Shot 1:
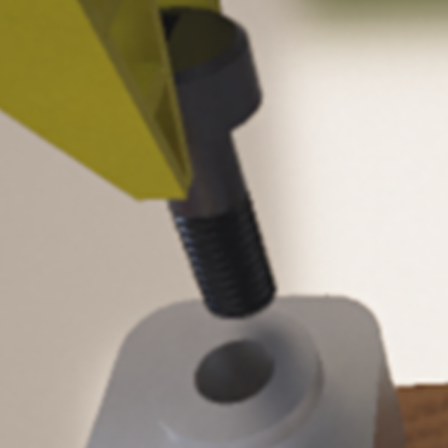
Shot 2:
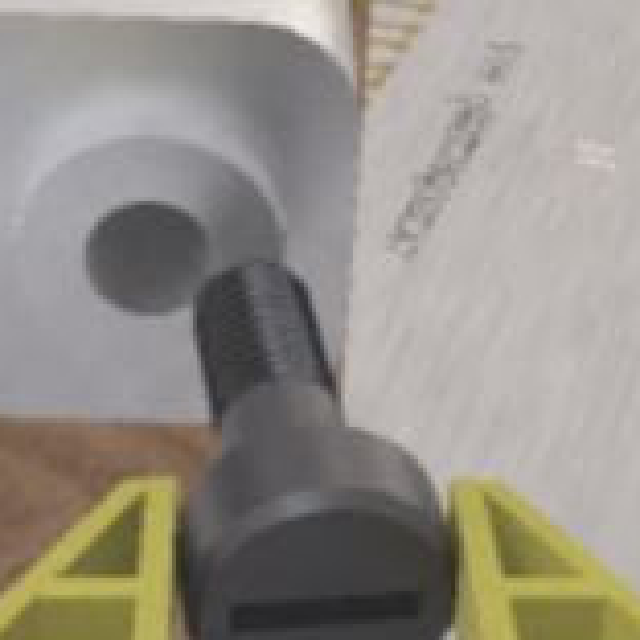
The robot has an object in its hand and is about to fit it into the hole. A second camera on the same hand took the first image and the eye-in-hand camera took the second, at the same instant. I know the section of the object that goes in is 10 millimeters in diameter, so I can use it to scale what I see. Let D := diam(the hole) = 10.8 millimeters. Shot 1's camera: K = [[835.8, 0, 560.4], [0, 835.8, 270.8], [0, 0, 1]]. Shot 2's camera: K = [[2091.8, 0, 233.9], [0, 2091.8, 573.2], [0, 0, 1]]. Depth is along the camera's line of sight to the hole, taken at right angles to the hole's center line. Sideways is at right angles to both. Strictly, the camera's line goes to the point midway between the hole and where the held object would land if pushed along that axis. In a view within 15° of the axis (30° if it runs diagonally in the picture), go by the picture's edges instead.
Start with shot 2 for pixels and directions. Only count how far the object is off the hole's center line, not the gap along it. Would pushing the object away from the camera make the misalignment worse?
Yes

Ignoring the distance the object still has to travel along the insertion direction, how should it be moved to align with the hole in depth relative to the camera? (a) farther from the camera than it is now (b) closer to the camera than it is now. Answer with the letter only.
b

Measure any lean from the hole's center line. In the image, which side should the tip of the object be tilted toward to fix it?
Right

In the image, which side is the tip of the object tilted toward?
Left

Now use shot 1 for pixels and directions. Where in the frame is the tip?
(242, 297)

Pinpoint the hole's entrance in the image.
(234, 371)

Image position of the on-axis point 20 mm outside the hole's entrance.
(189, 276)

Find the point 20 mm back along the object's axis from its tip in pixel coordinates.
(203, 179)

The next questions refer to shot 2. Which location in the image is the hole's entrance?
(149, 259)

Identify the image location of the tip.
(250, 309)

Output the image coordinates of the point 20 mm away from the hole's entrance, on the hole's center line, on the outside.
(140, 393)

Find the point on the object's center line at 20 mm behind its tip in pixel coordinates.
(286, 451)

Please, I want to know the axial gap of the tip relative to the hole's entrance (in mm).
5.8

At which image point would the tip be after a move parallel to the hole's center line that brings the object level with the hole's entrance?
(250, 273)

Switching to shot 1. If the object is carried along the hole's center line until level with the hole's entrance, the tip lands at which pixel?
(252, 322)

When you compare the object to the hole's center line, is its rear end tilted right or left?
Right

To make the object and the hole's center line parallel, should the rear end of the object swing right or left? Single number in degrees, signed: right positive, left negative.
-3
